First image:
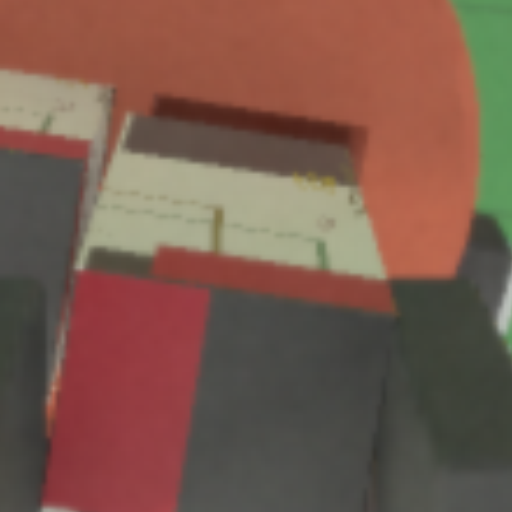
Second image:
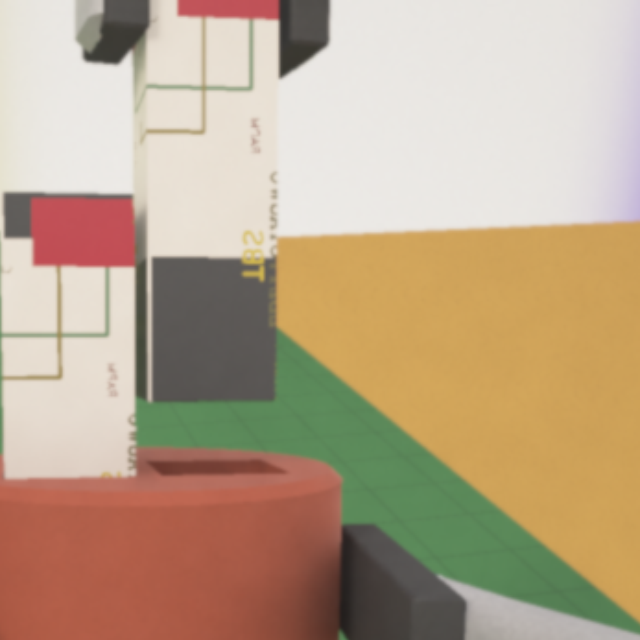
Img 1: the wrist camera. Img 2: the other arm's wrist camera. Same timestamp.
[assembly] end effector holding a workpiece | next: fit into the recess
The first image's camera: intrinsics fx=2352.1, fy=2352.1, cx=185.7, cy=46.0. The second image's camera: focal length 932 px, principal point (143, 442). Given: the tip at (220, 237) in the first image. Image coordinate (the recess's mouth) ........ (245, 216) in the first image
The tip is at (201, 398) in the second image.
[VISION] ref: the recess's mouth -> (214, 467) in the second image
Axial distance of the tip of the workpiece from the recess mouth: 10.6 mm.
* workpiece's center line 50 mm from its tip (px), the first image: (214, 390)
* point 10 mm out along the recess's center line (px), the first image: (245, 238)
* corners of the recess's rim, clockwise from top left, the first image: (154, 93), (369, 127), (334, 338), (121, 305)
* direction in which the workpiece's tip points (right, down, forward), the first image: [0.02, -0.11, 0.99]
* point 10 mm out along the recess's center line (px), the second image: (214, 402)
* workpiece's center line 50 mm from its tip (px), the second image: (201, 60)
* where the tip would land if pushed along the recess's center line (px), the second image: (201, 467)
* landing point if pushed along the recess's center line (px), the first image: (220, 214)
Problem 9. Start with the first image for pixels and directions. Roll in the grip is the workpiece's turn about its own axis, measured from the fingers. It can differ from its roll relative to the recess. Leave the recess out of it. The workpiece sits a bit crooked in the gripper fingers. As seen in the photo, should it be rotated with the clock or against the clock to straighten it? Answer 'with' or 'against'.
against
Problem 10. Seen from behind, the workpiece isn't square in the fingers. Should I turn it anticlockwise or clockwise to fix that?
anticlockwise
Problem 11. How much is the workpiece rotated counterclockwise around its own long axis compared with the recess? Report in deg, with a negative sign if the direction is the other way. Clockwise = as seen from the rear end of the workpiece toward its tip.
0.0
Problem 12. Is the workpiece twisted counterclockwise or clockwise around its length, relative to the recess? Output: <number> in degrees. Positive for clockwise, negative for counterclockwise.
0.0
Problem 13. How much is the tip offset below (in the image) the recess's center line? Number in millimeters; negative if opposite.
0
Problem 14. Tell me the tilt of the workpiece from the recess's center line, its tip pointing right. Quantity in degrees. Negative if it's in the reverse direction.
+0.2
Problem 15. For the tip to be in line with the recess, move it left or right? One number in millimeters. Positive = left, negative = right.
-2
